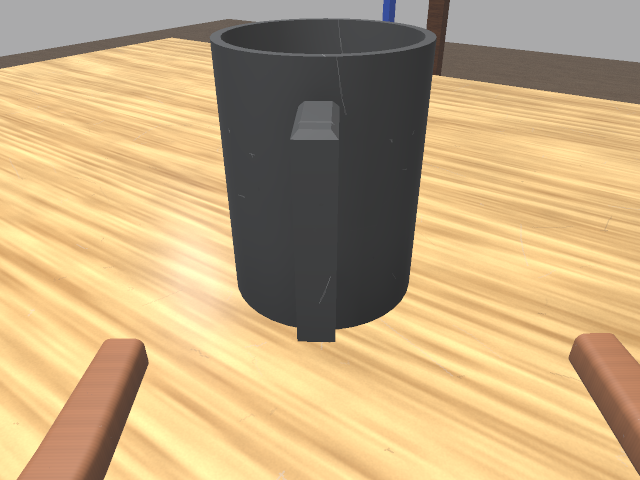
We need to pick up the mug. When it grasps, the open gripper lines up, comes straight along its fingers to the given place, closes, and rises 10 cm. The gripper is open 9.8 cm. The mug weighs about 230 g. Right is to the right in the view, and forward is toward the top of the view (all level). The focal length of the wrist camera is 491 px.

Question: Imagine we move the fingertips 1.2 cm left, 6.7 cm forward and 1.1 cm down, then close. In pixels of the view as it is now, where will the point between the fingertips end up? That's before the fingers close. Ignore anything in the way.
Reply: (313, 240)

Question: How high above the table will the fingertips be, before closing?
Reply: 3.6 cm

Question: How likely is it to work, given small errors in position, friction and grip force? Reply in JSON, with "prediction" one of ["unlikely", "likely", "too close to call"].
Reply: {"prediction": "likely"}
